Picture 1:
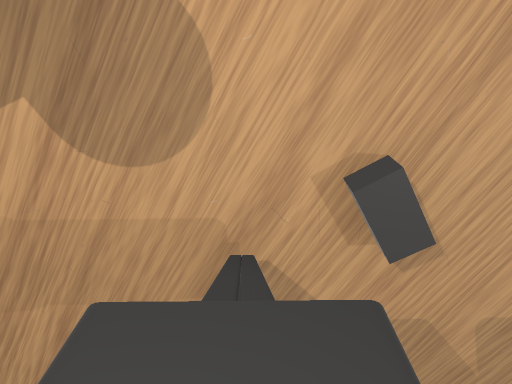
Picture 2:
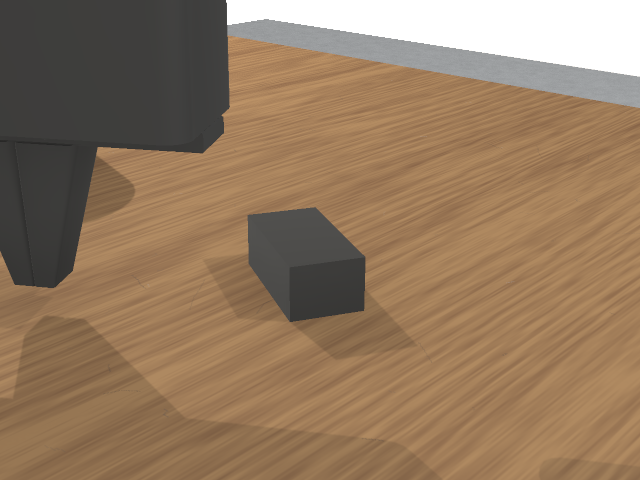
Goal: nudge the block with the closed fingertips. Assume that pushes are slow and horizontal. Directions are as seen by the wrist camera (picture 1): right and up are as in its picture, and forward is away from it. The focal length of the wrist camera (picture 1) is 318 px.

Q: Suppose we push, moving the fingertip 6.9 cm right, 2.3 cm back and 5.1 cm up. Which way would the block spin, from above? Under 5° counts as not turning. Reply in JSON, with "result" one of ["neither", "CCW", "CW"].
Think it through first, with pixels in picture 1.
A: The push goes from (242, 264) to (379, 173).
In picture 1, it goes mostly right.
The center of mass is at (388, 210).
The push's line passes above the center of mass.
Pushing right, above the center of mass, turns it clockwise.
Answer: {"result": "CW"}

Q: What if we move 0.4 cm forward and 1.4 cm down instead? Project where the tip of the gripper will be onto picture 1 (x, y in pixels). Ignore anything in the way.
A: (242, 287)

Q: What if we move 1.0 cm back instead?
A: (241, 269)

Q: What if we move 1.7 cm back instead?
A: (240, 272)
